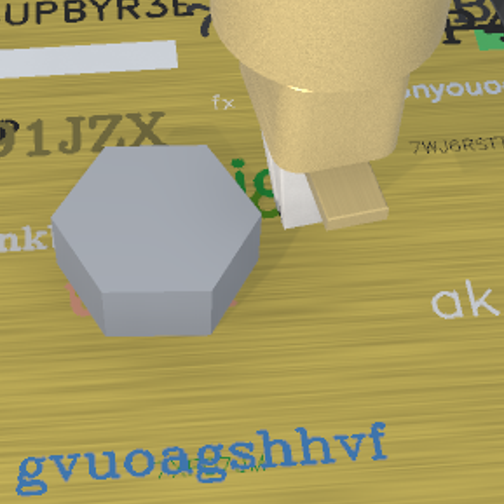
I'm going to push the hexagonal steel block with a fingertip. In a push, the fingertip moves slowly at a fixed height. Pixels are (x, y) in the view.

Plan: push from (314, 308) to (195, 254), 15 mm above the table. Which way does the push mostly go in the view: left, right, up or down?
left

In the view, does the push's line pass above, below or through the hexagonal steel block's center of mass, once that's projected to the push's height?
Through it

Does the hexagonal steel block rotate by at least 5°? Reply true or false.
false
